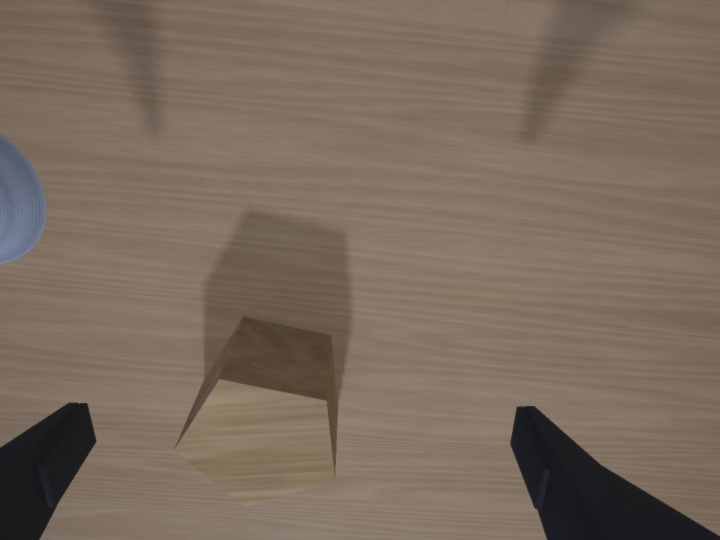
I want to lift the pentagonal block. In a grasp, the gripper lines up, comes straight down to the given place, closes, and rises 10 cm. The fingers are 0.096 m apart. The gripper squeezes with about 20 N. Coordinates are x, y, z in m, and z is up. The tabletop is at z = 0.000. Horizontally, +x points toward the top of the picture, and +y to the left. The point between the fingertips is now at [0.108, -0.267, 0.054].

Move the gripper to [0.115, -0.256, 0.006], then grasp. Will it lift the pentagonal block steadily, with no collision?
No.

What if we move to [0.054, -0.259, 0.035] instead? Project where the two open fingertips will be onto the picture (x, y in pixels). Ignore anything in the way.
[131, 521] and [447, 522]

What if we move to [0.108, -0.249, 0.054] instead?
[10, 423] and [433, 426]

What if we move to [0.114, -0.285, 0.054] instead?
[168, 400] and [595, 403]

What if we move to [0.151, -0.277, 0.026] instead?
[147, 203] and [541, 208]

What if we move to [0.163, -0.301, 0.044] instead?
[226, 174] and [696, 182]
